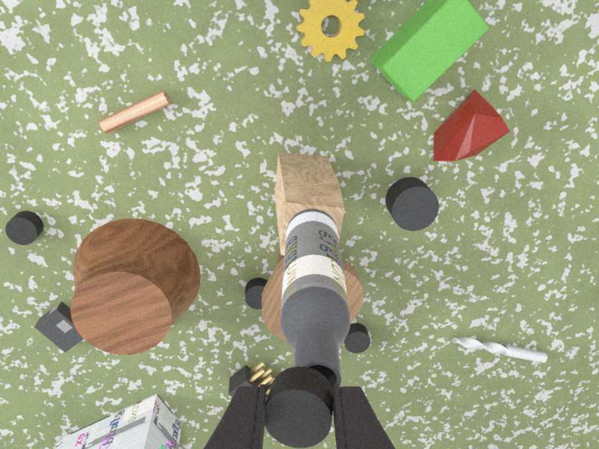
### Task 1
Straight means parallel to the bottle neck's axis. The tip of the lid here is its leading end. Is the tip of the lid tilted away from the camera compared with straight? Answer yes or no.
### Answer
yes
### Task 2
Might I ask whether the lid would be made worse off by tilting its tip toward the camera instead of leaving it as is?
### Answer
No
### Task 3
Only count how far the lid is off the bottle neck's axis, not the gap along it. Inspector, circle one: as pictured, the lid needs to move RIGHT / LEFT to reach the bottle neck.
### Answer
Right
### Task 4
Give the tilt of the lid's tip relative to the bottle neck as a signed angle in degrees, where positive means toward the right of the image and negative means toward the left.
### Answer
+6°
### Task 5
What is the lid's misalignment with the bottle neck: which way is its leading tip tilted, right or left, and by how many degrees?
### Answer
Right, 6 degrees
